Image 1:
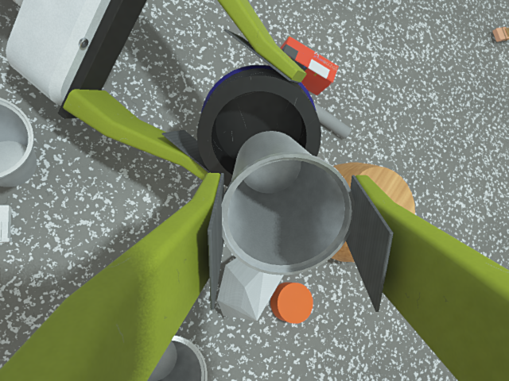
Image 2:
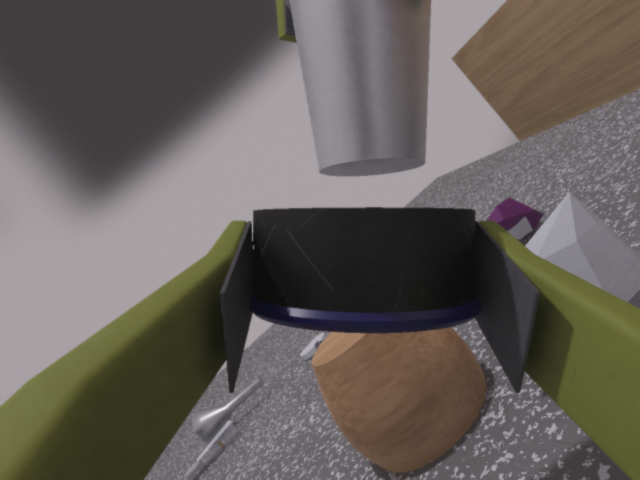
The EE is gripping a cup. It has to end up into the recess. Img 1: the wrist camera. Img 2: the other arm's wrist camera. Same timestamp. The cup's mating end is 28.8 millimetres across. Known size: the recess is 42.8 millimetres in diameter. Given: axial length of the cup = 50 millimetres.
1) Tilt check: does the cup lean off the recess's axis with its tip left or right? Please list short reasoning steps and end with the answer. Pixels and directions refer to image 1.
Tip at (269, 163)
50 mm back along its center line: (287, 218)
If it were straight, that would be at (275, 222)
The difference has a component of 12.5 px right
At about 3.24 px/mm, that's 12.5 / 3.24 = 3.9 mm
Its tail end leans asin(3.9 / 50) = 4° that way, so its tip points left
Final answer: left
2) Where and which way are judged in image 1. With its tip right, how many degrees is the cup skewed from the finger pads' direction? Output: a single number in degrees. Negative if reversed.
-4
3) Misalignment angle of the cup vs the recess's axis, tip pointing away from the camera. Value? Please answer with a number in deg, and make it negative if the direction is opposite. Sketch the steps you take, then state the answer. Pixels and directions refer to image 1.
Tip at (269, 163)
50 mm back along its center line: (287, 218)
If it were straight, that would be at (275, 222)
The difference has a component of 3.5 px towards the camera
At about 2.81 px/mm, that's 3.5 / 2.81 = 1.2 mm
Its tail end leans asin(1.2 / 50) = 1° that way, so its tip points away from the camera
Final answer: 1
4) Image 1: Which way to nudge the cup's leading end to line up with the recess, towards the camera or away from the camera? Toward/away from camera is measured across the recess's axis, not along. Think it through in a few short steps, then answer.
Image 1: tip at (269, 163), recess at (259, 139)
Image 2: tip at (371, 168), recess at (362, 210)
Let g be the gap along the axis, d the offset away from image 1's camera, and s the offset to the right in image 1
s ≈ 4.1 mm
In image 1 it looks 10.5 mm out along the axis: 0.3 g + 0.95 d - 0.04 s = 10.5
In image 2 it looks 11.7 mm out along the axis: 1.0 g - 0.02 d - 0.02 s = 11.7
Solving: g = 11.9 mm, d = 7.5 mm
Final answer: towards
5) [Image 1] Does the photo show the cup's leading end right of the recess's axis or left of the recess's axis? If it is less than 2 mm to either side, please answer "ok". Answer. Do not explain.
right
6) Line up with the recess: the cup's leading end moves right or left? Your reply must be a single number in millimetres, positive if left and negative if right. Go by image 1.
4.1
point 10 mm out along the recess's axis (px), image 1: (259, 146)
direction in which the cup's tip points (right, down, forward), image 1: [-0.07, -0.40, 0.91]
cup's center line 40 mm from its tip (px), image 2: (361, 22)
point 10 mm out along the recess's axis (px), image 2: (362, 172)
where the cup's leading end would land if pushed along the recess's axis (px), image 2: (371, 211)
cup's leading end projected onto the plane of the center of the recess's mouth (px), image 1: (269, 154)
